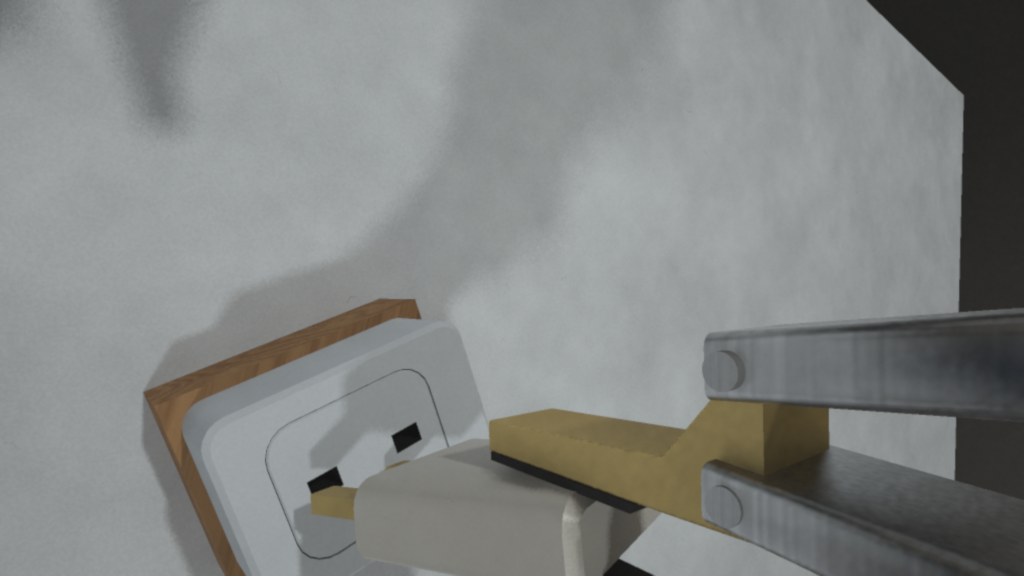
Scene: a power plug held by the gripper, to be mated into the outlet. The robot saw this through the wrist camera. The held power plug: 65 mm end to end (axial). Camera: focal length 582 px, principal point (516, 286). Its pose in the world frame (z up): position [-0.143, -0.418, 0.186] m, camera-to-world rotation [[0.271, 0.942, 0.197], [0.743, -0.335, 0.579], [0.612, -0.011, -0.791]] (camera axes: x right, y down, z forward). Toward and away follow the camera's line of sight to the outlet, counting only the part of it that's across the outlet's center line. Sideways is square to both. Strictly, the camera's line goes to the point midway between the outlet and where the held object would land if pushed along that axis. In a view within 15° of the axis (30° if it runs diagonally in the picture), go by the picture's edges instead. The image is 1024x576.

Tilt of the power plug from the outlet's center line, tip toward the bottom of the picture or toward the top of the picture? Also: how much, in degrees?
Down, 17°
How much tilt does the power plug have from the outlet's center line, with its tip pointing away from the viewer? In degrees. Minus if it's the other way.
-13
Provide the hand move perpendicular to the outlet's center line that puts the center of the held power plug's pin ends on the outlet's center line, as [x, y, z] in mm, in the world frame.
[-1.8, 5.4, 0.0]
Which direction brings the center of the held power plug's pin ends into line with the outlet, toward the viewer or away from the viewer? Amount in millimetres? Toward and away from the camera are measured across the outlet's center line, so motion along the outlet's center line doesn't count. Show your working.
Tip at (360, 484), outlet at (368, 459)
Gap along the axis ≈ 6.1 mm
Pushed straight in, it lands at (350, 477)
Its miss has a component of 5.4 px toward the viewer
Scale that way ≈ 3.72 px/mm
Offset = 5.4 / 3.72 = 1.5 mm
So: Away, 1.5 mm
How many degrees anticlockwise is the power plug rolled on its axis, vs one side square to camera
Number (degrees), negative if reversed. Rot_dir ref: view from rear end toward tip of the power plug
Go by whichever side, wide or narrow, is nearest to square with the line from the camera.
20
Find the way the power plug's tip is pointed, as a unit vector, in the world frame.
[-0.03, -0.36, -0.93]
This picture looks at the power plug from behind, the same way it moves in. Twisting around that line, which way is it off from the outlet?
Clockwise.
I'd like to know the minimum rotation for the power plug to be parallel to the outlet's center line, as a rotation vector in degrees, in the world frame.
[21, -2, 0]
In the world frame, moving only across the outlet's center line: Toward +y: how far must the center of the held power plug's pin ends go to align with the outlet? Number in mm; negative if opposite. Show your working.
Move toward the bottom of the picture ≈ -5.5 mm, along [0.55, -0.84, 0.00]
Move away from the viewer ≈ 1.5 mm, along [0.84, 0.55, 0.00]
y: -5.5 × -0.84 + 1.5 × 0.55 = 5.4 mm
So: 5.4
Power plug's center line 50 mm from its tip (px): (553, 503)
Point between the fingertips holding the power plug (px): (524, 495)
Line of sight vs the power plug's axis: 44°
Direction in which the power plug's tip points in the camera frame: [-0.85, 0.11, 0.52]
